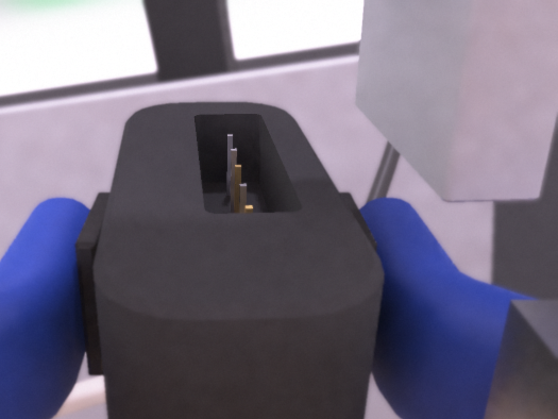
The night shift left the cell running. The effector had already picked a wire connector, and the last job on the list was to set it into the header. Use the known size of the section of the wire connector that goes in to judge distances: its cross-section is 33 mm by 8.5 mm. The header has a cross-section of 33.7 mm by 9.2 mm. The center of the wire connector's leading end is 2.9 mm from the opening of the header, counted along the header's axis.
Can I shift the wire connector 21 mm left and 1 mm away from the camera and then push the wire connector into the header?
Yes. It's already straight, so go ahead.

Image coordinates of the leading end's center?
(428, 143)

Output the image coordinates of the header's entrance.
(238, 153)

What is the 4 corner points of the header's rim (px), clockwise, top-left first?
(193, 114), (260, 113), (304, 211), (205, 214)

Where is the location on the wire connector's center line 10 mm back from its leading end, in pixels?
(441, 46)

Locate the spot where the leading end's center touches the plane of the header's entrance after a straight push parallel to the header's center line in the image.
(424, 168)

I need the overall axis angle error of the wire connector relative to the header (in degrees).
1 deg
